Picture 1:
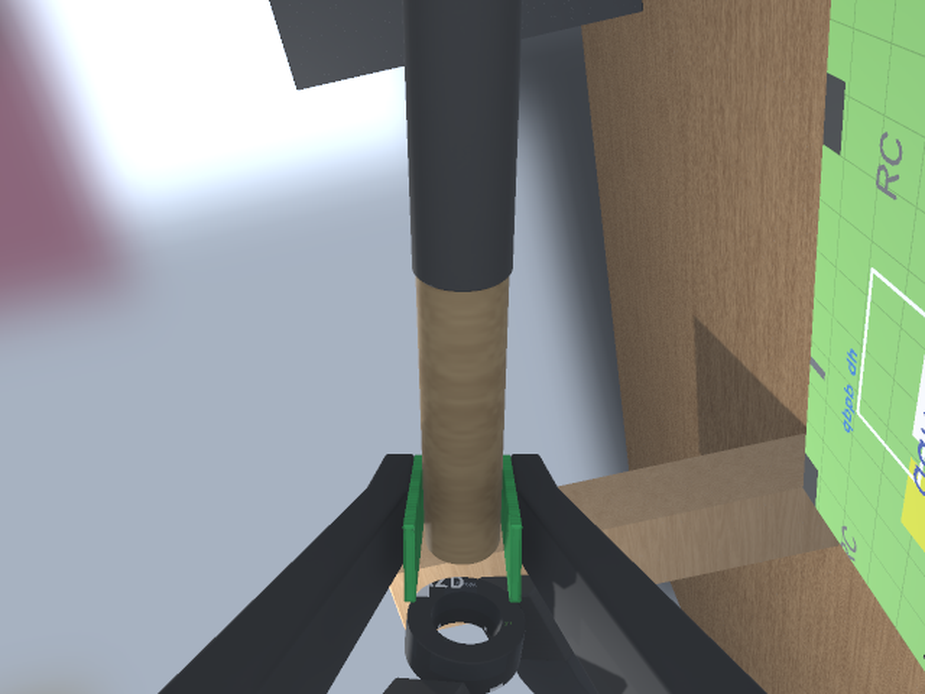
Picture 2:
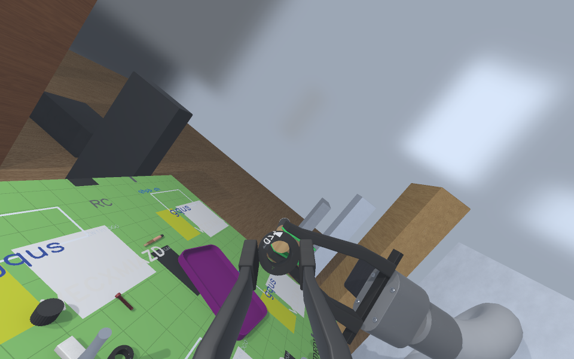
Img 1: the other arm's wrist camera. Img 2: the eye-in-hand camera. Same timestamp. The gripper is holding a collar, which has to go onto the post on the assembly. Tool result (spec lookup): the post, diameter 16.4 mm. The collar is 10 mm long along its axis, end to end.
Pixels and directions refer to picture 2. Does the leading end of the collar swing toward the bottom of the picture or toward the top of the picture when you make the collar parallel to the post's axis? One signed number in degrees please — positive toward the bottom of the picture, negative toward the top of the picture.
0

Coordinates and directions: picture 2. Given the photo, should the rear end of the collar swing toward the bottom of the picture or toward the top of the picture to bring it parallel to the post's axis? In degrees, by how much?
0 degrees

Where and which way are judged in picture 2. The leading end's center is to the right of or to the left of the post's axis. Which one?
left

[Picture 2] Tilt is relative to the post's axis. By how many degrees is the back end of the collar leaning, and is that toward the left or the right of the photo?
9°, toward the right.

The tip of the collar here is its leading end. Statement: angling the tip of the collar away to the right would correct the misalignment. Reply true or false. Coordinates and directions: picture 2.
true
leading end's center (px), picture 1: (466, 616)
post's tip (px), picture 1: (462, 536)
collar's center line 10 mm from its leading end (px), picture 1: (462, 648)
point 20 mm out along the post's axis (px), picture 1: (462, 598)
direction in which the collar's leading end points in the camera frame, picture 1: [0.09, -0.90, -0.42]
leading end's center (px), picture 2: (277, 250)
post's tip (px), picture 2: (281, 243)
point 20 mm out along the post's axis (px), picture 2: (280, 248)
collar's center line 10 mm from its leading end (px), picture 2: (279, 253)
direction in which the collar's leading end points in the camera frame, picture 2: [-0.16, 0.10, 0.98]
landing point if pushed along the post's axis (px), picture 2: (279, 243)
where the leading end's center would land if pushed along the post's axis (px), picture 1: (466, 531)

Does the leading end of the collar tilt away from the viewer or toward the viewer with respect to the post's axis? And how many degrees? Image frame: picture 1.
8 degrees away

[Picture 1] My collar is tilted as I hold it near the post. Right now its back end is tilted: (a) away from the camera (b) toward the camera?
b
